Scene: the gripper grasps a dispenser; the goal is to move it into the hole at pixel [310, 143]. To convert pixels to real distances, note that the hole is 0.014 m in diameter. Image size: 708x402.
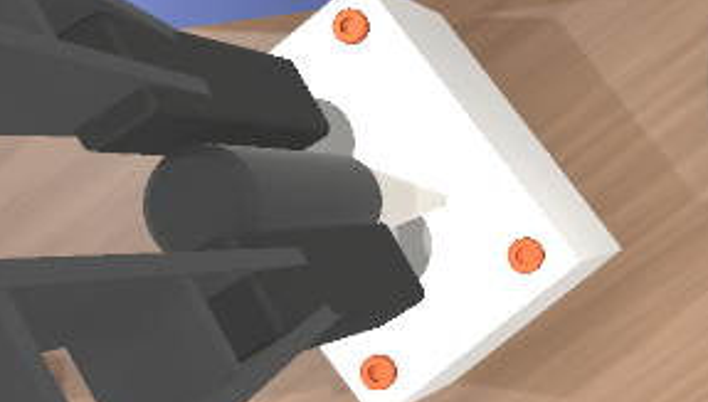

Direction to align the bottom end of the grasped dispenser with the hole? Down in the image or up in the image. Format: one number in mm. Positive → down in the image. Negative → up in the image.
-7.4

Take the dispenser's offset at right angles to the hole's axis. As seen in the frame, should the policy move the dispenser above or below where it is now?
Above

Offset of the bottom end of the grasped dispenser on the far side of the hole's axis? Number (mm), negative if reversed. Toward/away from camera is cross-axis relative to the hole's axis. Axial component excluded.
-21.9

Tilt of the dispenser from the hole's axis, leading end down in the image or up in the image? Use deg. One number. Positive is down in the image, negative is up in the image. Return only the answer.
0

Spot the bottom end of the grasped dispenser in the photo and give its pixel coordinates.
(441, 200)

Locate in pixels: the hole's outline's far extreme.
(265, 141)

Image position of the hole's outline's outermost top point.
(312, 97)

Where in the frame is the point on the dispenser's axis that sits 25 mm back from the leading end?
(386, 201)

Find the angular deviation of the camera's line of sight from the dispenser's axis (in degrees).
16

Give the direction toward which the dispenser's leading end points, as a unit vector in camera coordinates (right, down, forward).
[0.14, 0.00, 0.99]

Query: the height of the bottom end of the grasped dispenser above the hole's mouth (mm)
4.4

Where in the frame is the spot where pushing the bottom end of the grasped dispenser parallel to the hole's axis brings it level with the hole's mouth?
(449, 199)

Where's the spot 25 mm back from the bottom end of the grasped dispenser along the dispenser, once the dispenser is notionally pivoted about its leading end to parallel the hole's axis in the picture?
(386, 201)

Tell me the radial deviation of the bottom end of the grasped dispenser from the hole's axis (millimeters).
23.1
